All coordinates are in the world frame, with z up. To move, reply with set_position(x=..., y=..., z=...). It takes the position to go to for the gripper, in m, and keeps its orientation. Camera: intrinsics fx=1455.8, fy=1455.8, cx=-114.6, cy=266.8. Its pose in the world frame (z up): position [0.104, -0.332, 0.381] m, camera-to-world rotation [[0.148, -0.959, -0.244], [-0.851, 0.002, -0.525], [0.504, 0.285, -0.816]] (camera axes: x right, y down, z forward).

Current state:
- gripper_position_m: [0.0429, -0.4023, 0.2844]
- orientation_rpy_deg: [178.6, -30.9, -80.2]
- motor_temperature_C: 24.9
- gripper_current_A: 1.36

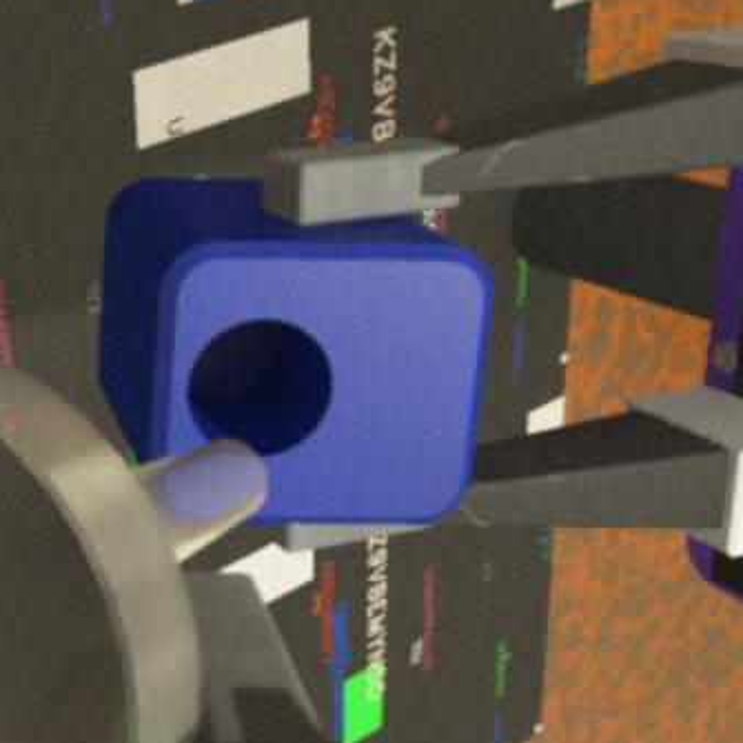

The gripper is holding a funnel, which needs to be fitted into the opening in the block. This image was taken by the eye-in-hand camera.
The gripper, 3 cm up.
set_position(x=0.0429, y=-0.4023, z=0.3144)
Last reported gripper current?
1.36 A
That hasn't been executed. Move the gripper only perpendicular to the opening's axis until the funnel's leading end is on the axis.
set_position(x=0.0501, y=-0.4074, z=0.2873)
